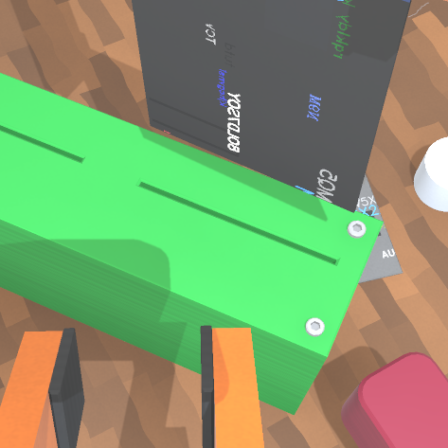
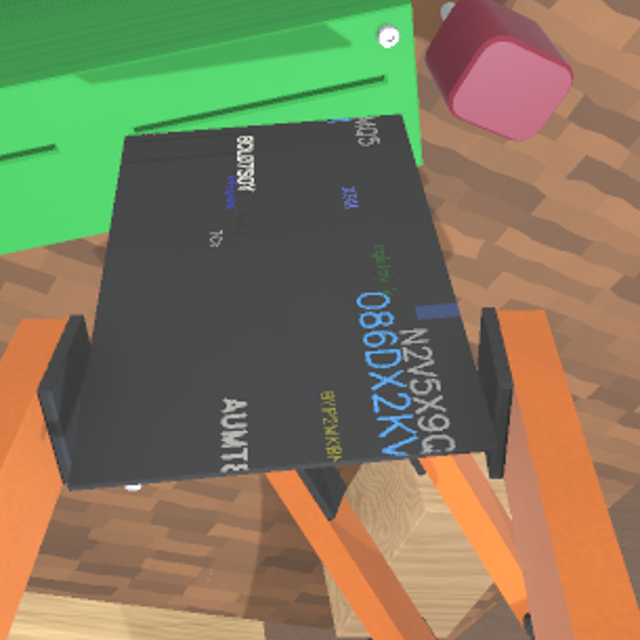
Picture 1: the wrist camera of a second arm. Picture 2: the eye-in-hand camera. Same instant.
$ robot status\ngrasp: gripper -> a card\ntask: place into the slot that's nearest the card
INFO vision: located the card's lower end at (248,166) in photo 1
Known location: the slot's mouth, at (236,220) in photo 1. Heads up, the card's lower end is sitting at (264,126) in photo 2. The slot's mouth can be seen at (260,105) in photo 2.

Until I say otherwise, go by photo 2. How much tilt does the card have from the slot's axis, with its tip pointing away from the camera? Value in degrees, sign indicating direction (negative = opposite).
3
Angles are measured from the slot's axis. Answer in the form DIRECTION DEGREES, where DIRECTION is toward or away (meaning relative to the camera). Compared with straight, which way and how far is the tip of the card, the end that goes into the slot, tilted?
away 3
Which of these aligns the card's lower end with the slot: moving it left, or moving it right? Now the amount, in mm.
Right, 0.1 mm
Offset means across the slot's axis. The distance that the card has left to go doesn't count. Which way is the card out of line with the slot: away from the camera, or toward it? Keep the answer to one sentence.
It is out of line toward the camera.
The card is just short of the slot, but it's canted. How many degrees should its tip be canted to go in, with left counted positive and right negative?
+5°
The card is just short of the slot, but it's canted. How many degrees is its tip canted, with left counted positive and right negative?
-5°
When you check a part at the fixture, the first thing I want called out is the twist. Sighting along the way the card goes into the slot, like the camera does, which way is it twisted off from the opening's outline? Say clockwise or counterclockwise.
clockwise
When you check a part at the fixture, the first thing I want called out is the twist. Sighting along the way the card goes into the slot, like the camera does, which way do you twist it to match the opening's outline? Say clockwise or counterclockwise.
counterclockwise
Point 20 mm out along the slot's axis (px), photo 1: (241,178)
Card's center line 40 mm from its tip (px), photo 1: (253,33)
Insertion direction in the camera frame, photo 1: [0.01, 0.33, 0.94]
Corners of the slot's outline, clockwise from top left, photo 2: (138,128), (379,78), (380,83), (140,133)
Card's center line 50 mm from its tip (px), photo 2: (274,287)
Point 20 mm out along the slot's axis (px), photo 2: (272,157)
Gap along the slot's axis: 16.9 mm
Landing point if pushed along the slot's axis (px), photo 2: (254,83)
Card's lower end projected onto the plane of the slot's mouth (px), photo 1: (243,203)
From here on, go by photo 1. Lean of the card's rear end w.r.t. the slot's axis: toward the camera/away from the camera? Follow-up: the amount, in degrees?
Away, 4°
